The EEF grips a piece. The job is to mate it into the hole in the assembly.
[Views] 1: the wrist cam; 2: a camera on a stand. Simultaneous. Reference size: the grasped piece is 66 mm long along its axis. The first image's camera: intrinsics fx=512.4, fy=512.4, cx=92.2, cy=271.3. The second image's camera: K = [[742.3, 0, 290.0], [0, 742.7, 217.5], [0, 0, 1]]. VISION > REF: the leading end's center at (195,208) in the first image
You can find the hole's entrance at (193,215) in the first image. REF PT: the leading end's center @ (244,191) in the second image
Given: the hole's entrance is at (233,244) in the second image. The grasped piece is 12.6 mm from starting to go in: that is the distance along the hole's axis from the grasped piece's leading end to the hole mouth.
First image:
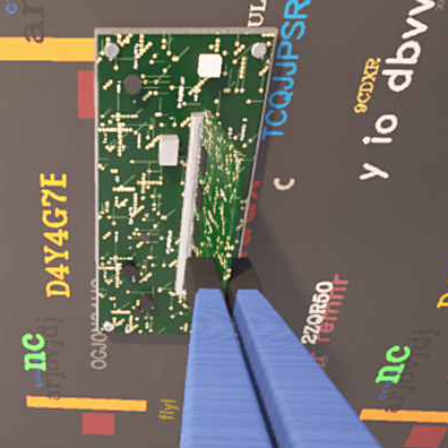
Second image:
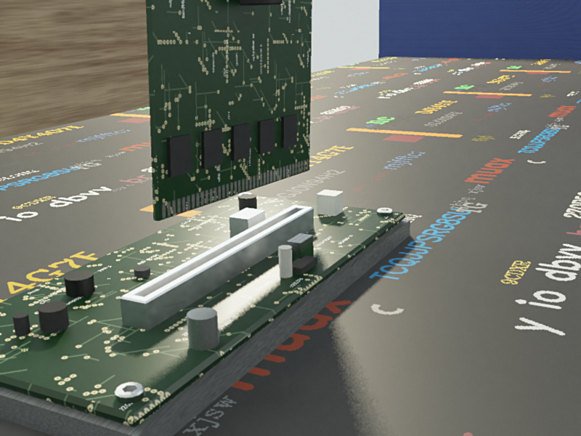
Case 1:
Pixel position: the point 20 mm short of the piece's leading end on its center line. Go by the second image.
(243,120)

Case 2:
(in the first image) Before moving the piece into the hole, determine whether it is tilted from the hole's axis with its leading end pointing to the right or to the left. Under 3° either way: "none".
none

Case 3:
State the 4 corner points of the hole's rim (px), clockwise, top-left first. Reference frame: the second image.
(134,294), (295,207), (303,208), (145,296)

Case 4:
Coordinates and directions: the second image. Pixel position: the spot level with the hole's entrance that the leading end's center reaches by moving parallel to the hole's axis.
(246,234)

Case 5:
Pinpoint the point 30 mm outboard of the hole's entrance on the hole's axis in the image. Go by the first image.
(202,249)

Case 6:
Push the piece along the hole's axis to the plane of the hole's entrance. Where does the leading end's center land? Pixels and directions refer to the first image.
(191,195)

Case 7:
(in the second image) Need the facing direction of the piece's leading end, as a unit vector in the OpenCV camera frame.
[-0.01, 0.97, 0.24]

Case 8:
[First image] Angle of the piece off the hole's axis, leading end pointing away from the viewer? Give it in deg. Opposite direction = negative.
3

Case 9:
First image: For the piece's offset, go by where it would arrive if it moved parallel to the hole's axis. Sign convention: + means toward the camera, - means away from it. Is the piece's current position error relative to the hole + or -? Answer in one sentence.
The error is +.

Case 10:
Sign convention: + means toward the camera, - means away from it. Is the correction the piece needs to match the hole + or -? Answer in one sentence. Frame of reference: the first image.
The correction is -.

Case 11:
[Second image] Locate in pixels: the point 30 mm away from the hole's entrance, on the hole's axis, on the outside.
(227,136)

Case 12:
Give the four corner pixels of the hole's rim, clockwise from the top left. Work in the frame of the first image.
(198,123), (206,124), (188,290), (181,290)
